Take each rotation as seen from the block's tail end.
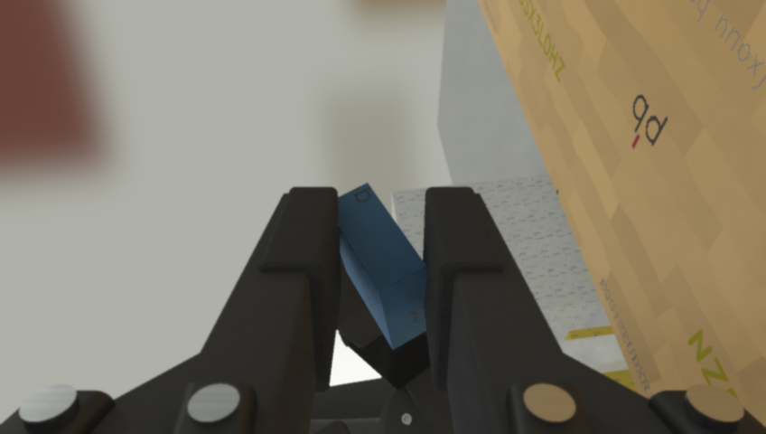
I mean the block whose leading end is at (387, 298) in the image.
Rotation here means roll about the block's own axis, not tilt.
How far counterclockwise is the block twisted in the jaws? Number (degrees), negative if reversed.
29
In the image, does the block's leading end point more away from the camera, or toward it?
away
